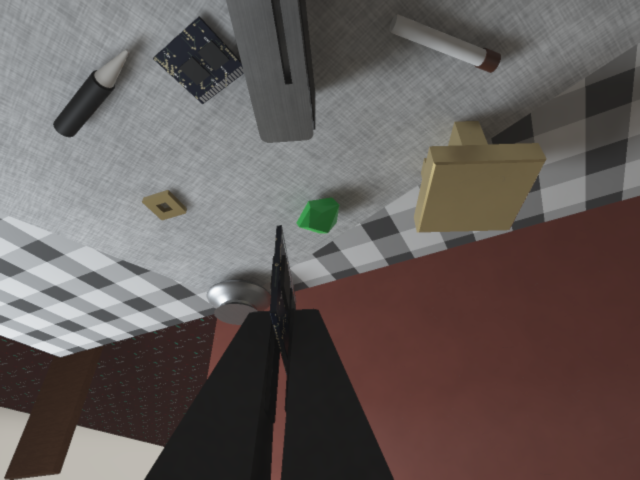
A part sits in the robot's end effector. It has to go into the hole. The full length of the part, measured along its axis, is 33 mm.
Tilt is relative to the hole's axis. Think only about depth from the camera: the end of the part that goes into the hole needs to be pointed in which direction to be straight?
Toward the camera
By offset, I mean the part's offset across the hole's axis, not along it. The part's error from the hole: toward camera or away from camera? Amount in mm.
Away from camera, 29 mm.
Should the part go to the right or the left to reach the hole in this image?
The left
